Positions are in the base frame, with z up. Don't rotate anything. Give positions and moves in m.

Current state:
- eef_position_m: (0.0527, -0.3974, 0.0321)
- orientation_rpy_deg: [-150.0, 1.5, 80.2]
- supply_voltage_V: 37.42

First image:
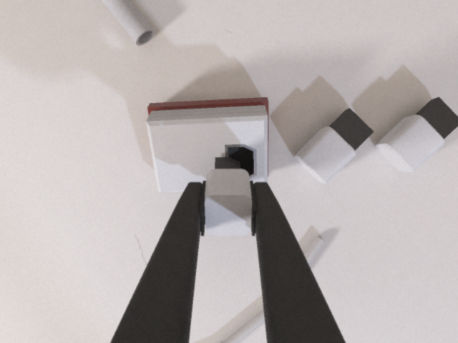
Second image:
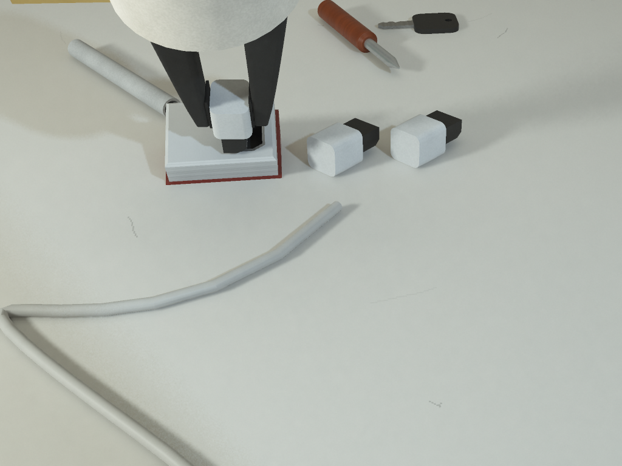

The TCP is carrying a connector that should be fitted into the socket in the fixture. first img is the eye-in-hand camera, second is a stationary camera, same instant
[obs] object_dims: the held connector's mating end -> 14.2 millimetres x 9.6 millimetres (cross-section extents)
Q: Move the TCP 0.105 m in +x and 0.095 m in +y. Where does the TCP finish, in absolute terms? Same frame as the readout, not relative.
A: (0.1577, -0.3024, 0.0321)
